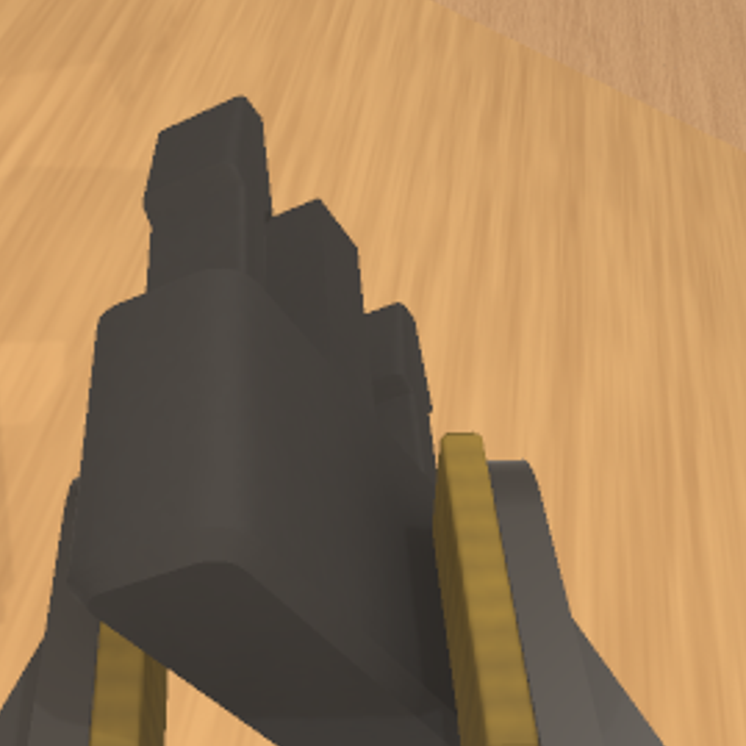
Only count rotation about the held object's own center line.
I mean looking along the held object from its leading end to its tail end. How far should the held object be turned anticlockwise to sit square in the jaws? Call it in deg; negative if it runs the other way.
+27
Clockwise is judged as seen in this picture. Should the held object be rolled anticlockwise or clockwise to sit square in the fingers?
Clockwise
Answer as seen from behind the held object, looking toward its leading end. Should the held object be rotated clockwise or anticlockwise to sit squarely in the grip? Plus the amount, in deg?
27° clockwise
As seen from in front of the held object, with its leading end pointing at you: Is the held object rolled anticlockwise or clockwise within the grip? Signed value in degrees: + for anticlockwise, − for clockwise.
-27
